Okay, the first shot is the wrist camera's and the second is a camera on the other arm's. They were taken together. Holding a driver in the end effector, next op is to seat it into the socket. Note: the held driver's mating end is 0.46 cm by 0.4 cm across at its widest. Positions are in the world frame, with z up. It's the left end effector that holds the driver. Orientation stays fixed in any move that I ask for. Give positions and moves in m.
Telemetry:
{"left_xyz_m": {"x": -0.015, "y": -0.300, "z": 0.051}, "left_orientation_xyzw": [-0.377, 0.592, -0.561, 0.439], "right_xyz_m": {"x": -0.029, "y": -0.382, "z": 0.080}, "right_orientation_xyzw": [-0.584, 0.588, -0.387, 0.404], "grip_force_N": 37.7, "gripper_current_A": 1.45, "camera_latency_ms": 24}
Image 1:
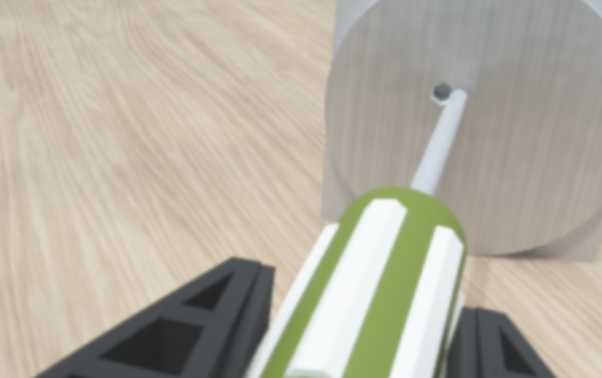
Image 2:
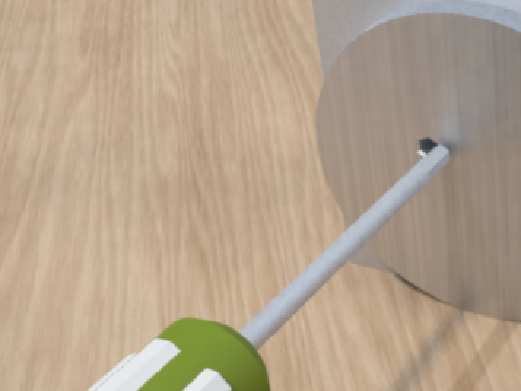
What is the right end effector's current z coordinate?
0.080
